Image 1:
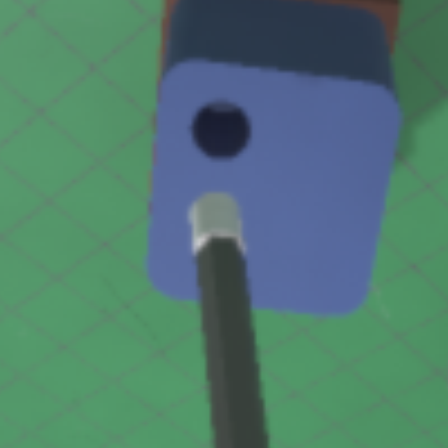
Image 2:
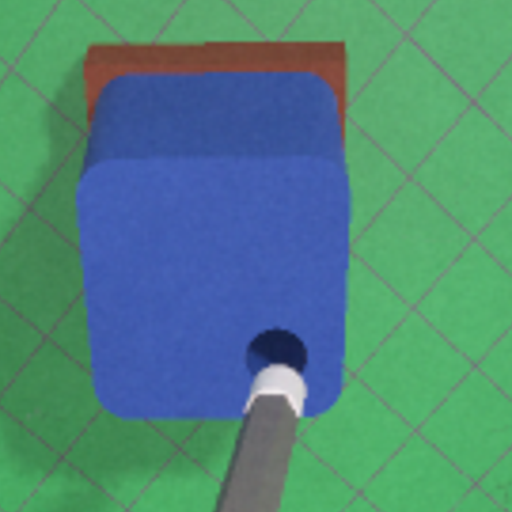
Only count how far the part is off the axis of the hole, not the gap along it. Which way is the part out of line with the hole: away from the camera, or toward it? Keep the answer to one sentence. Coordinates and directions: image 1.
It is out of line away from the camera.
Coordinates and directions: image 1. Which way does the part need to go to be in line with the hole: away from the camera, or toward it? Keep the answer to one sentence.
It needs to go toward the camera.
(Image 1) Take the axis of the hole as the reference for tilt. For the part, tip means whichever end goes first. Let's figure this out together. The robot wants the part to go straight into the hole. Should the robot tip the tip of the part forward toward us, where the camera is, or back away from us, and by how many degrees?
Back away from us, 10.4 degrees.
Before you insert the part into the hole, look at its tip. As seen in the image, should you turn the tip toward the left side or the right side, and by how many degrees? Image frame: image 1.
The right side, 6.1 degrees
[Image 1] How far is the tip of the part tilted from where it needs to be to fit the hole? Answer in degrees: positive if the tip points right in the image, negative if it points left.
-6.1°
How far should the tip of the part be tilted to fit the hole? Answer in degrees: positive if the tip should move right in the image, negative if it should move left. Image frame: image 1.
+6.1°
